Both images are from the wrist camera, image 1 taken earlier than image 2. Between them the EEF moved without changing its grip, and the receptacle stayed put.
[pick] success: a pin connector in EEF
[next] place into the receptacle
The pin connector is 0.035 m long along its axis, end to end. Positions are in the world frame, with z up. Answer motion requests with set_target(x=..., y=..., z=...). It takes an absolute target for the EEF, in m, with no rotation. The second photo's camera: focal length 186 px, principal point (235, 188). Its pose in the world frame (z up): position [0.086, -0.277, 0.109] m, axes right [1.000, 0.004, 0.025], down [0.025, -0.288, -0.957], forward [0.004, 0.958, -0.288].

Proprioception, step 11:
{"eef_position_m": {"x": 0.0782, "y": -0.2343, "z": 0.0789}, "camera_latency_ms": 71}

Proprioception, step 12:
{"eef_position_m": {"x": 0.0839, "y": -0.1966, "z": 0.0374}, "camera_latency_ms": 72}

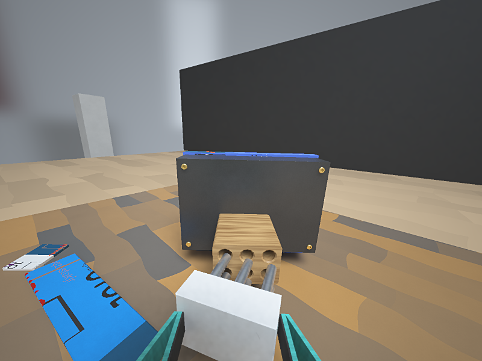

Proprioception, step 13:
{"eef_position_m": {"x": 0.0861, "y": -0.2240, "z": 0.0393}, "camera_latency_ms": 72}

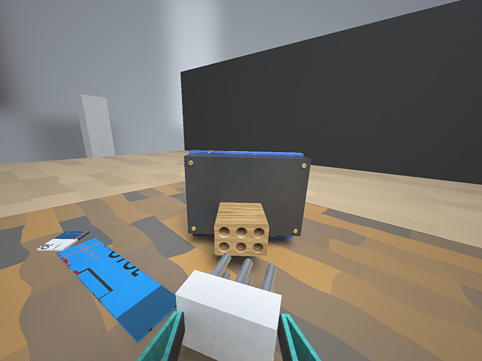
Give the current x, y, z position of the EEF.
{"x": 0.0861, "y": -0.2240, "z": 0.0393}
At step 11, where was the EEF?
{"x": 0.0782, "y": -0.2343, "z": 0.0789}
